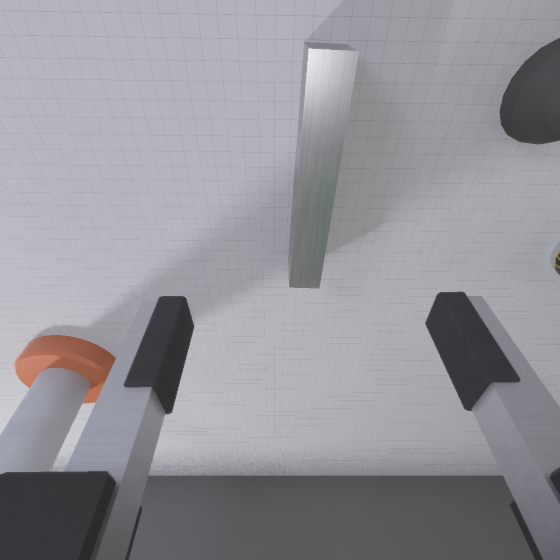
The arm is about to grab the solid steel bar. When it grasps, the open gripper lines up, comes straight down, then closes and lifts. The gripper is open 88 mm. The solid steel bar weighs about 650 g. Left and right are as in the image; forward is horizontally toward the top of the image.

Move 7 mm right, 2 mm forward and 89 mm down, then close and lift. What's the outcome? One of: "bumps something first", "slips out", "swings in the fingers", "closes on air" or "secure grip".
secure grip

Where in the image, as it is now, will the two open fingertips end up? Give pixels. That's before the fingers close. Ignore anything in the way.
(235, 197) and (388, 194)

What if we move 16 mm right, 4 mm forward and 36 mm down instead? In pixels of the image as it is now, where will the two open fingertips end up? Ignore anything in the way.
(242, 246) and (440, 243)

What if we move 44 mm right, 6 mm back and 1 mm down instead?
(310, 320) and (540, 317)

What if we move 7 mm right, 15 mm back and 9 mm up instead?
(212, 356) and (446, 353)

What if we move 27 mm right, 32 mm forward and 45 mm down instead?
(265, 179) and (480, 175)

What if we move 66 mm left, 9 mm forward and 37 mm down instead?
(53, 236) and (253, 233)

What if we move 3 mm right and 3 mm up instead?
(197, 318) and (441, 314)

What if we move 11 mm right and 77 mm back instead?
(239, 413) and (407, 411)

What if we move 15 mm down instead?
(198, 285) and (417, 282)
